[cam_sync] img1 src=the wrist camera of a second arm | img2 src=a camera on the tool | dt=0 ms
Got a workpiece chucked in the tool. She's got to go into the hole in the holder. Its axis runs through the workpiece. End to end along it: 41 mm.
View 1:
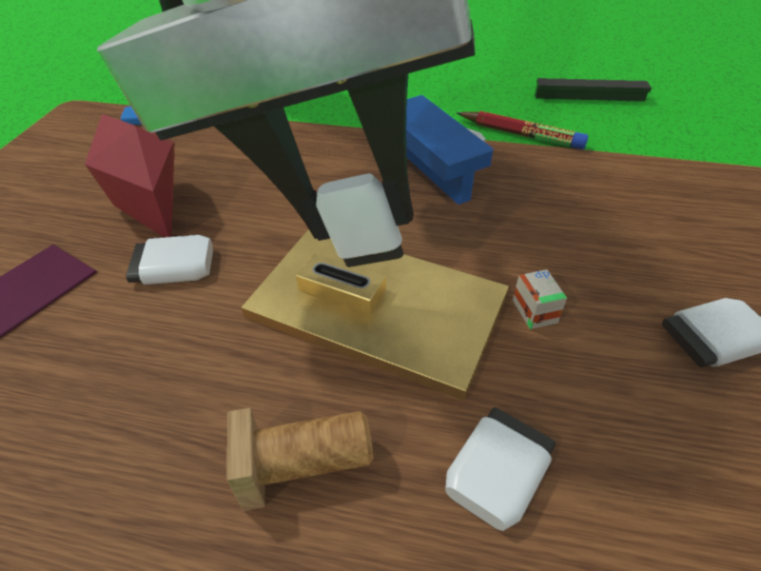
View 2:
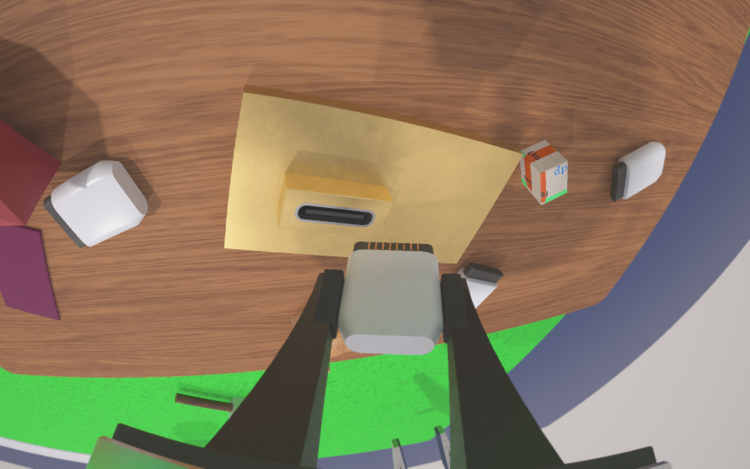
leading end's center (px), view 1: (374, 259)
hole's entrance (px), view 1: (340, 275)
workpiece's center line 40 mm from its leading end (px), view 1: (346, 186)
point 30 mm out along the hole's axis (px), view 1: (336, 228)
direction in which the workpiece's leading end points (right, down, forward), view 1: [0.29, 0.74, 0.60]
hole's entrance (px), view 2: (335, 215)
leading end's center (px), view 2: (393, 248)
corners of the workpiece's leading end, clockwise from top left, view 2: (353, 240), (433, 243), (432, 256), (354, 253)
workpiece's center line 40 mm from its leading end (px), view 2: (389, 341)
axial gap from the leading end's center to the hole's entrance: 16.9 mm
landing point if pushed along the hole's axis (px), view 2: (381, 218)
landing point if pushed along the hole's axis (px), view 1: (375, 284)
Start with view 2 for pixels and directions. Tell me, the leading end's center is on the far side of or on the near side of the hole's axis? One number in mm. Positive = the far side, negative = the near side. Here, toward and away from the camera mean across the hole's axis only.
+8.6
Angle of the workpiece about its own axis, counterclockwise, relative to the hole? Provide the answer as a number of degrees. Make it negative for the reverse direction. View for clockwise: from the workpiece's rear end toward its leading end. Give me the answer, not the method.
+19
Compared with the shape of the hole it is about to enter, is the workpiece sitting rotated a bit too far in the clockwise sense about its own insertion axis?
No
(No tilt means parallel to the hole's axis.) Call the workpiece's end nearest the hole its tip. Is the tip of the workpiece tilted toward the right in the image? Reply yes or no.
yes
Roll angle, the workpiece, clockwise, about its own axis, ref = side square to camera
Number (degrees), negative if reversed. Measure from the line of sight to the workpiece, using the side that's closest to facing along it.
0
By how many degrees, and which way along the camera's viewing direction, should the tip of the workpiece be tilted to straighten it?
8° toward the camera
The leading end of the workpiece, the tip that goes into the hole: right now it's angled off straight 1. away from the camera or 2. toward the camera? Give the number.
1
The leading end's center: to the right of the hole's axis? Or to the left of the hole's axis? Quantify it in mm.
right, 16.3 mm
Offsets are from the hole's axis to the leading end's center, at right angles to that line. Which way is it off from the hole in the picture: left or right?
Right
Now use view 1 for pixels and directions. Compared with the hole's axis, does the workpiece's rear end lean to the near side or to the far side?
far side
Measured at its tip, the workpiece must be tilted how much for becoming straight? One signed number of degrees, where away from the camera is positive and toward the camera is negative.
+8°
